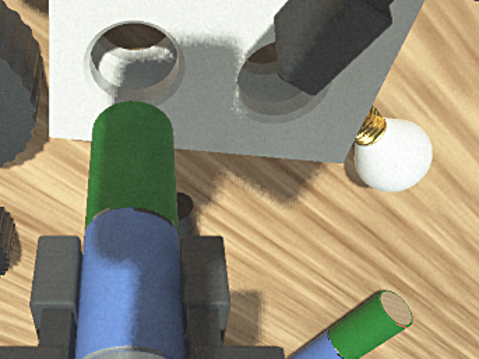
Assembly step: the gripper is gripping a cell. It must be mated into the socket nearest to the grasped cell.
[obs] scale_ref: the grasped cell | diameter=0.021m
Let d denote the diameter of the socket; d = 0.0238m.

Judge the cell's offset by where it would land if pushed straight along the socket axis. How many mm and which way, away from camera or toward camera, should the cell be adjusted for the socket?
8.2 mm toward the camera.

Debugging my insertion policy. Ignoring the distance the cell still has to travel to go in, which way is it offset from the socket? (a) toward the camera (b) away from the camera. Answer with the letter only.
b
